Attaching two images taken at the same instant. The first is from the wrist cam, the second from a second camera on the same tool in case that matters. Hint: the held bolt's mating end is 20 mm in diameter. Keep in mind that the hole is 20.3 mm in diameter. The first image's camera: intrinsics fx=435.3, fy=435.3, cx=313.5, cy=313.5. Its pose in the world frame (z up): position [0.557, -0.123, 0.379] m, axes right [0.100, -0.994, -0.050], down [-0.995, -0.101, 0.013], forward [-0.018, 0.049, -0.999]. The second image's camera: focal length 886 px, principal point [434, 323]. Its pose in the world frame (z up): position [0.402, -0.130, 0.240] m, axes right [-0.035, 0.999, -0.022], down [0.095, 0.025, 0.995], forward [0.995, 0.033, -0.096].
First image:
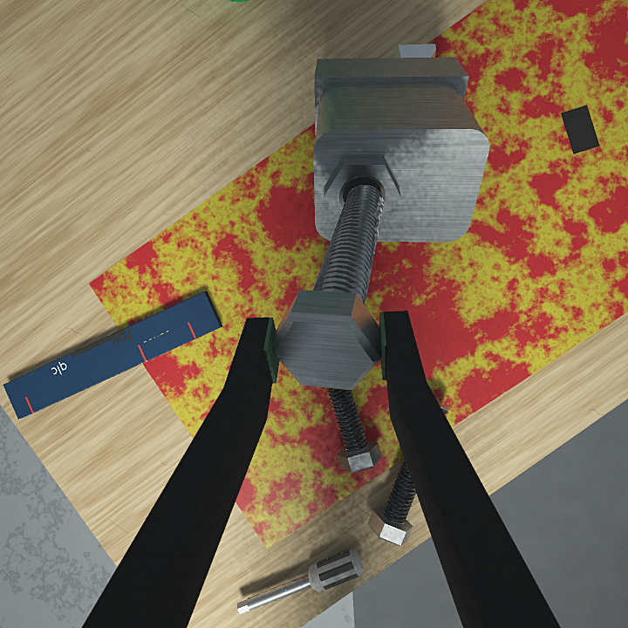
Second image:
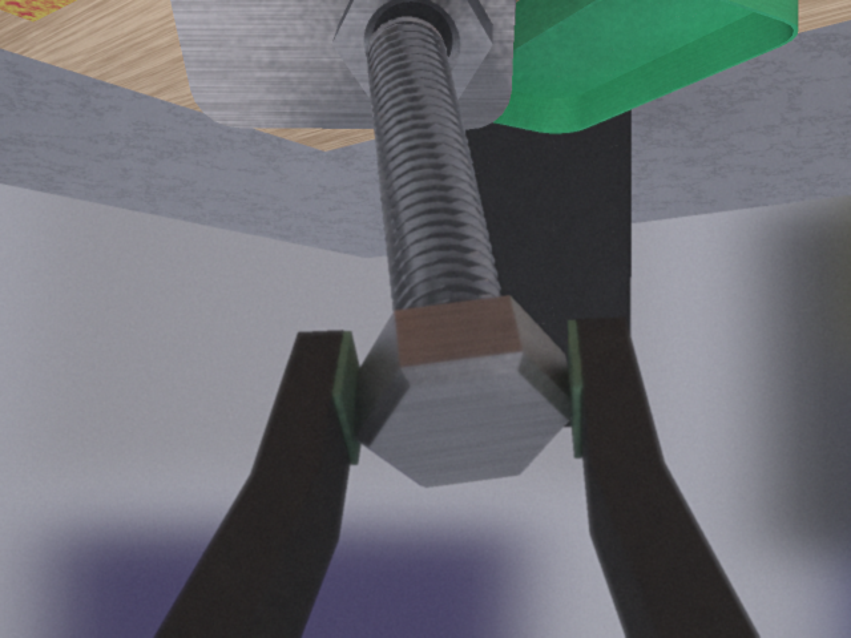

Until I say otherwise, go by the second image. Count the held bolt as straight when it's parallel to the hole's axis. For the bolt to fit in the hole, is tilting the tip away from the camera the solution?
Yes
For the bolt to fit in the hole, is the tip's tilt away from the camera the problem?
No
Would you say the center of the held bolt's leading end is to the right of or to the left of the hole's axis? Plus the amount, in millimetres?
Left, 1.2 mm
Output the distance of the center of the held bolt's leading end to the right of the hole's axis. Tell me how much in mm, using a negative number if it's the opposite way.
-1.2
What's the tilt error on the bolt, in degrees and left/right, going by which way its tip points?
10° left
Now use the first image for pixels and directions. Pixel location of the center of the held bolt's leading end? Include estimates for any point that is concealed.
[364, 202]
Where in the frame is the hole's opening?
[362, 197]
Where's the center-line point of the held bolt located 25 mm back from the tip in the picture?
[358, 224]
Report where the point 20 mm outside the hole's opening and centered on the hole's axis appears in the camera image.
[363, 217]
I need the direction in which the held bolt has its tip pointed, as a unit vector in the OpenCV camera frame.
[0.20, -0.61, 0.77]
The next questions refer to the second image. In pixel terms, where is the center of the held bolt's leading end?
[405, 52]
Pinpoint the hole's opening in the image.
[412, 44]
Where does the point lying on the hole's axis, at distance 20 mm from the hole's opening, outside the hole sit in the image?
[406, 81]
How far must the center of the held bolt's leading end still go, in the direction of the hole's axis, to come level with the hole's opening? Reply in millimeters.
4.8 mm
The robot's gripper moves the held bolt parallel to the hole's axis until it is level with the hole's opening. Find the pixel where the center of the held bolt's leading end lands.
[407, 43]
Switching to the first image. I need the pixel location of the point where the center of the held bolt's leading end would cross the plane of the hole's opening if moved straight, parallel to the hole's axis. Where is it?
[364, 197]
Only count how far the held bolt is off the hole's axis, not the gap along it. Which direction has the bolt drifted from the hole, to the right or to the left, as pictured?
It has drifted to the right.
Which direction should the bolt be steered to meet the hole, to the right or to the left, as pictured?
It should be steered to the left.
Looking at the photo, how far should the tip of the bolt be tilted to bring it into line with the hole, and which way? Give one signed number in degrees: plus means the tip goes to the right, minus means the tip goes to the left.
-8°
